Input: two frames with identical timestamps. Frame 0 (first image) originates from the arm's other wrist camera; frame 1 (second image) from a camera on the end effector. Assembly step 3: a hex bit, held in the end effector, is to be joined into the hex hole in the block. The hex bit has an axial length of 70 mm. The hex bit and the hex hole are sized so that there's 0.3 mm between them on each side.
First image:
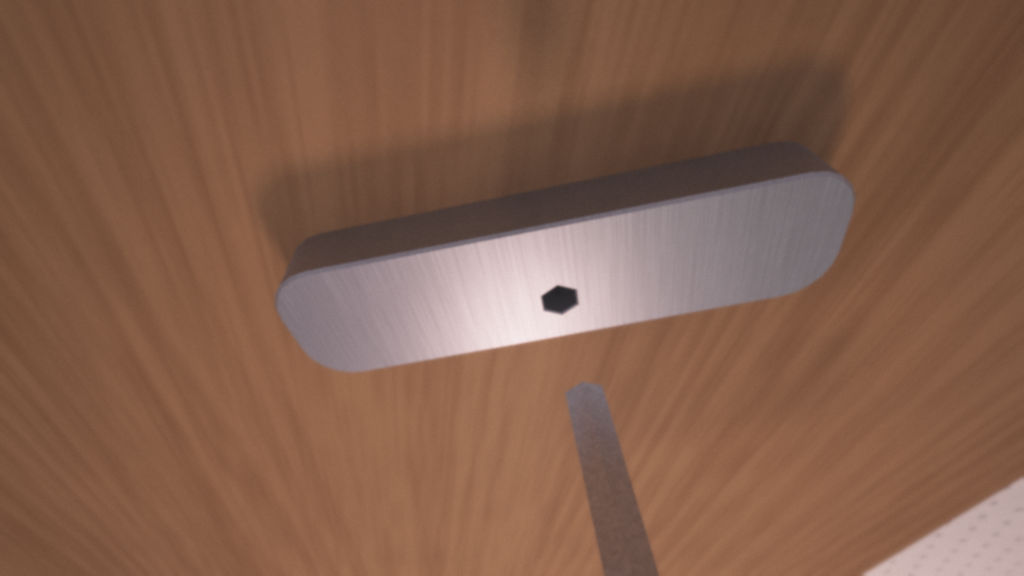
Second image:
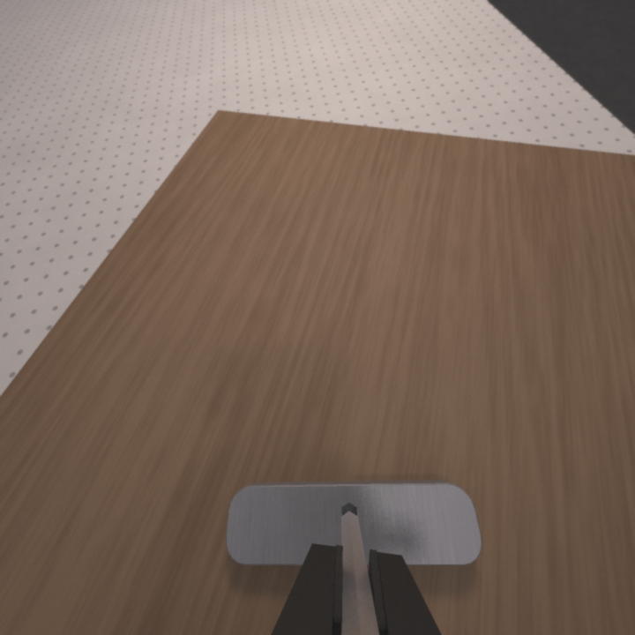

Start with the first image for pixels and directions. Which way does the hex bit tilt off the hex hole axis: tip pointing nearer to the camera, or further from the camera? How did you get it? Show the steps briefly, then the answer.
If it were straight, the hex bit would be seen about 55° from end-on
It's seen about 50° from end-on
Its back end leans 55 - 50 = 5° nearer to the camera, so its tip points further from the camera
=> Further
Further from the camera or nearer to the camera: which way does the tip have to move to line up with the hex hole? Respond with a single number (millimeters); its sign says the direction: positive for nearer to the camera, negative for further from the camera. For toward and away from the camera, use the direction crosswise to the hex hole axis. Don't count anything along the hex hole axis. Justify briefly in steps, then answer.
Tip at [584, 394], hex hole at [559, 300]
Gap along the axis ≈ 20.8 mm
Pushed straight in, it lands at [563, 304]
Its miss has a component of 5.0 px further from the camera
Scale that way ≈ 3.84 px/mm
Offset = 5.0 / 3.84 = 1.3 mm
=> +1.3
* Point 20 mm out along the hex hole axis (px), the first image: [579, 385]
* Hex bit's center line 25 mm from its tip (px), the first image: [627, 560]
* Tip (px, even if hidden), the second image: [349, 521]
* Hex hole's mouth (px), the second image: [349, 513]
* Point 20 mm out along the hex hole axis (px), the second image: [351, 525]
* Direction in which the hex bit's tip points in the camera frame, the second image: [0.08, 0.36, 0.93]
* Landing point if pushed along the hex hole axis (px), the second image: [347, 509]
